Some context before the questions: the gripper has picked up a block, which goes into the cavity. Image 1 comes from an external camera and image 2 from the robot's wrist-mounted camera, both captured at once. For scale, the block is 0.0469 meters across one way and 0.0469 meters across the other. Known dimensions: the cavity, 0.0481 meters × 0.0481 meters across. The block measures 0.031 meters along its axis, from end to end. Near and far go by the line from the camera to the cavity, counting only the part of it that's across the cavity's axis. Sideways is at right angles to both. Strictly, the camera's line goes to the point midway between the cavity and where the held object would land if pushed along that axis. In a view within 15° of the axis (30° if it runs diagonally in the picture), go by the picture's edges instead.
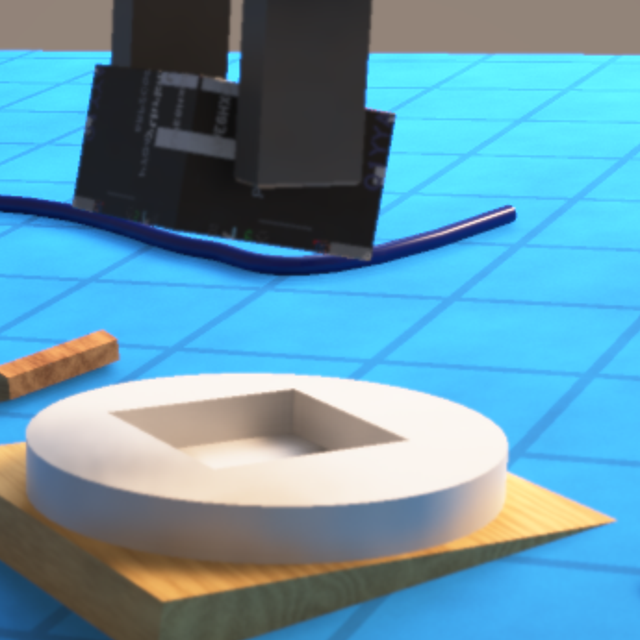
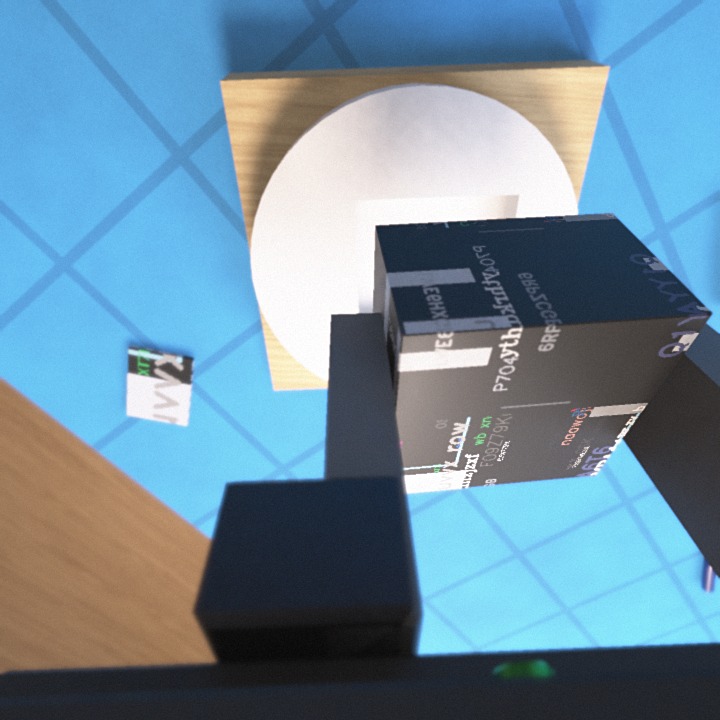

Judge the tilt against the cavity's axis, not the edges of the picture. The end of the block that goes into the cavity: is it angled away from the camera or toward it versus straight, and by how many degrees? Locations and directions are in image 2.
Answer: Toward the camera, 12.2°
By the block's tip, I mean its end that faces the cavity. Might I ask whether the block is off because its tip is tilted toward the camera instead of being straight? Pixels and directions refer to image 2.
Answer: Yes
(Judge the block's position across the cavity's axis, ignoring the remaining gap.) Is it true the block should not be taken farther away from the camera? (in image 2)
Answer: No
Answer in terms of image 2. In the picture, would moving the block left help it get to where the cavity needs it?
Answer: Yes
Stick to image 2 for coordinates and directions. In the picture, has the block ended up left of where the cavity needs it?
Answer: No
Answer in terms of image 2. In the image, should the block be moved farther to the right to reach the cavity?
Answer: No
